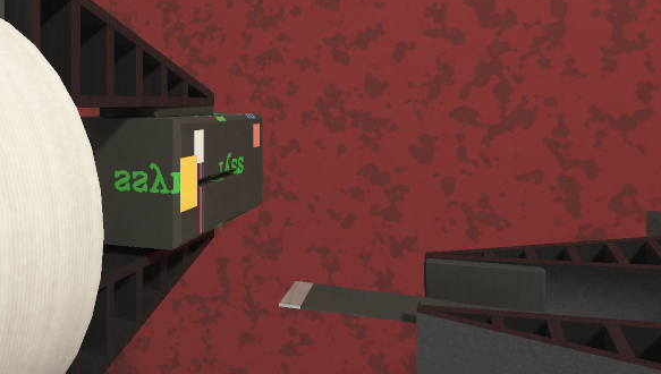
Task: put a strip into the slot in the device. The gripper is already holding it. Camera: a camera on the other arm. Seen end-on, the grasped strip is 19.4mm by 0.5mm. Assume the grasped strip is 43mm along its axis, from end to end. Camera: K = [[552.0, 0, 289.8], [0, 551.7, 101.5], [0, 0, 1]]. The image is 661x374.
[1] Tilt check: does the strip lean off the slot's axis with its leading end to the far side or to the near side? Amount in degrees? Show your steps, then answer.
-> If it were straight, the strip would be seen about 74° from end-on
It's seen about 81° from end-on
Its tail end leans 81 - 74 = 7° to the far side, so its leading end points to the near side
Answer: 7° to the near side
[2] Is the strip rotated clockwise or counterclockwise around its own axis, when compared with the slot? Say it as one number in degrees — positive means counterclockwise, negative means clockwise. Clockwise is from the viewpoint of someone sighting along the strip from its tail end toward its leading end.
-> -6
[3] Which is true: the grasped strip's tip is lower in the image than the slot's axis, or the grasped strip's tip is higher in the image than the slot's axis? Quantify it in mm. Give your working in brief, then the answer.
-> Leading end at (287, 292), slot at (220, 177)
Gap along the axis ≈ 15.0 mm
Pushed straight in, it lands at (219, 285)
Its miss has a component of 107.8 px toward the bottom of the picture
Scale that way ≈ 4.89 px/mm
Offset = 107.8 / 4.89 = 22.0 mm
Answer: 22.0 mm lower
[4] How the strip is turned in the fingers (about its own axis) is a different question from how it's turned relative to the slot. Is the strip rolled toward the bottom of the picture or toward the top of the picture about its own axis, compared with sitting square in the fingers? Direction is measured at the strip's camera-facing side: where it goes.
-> Up
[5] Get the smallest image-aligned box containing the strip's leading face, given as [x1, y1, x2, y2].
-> [279, 281, 295, 305]
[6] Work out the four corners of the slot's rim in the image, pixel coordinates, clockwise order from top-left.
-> (198, 180), (238, 168), (238, 174), (198, 187)
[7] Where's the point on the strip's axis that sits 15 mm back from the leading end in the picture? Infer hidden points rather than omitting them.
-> (362, 302)
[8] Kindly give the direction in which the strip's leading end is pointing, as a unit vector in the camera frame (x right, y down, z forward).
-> [-0.98, -0.06, 0.17]
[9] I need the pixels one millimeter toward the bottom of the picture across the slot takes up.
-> 4.8
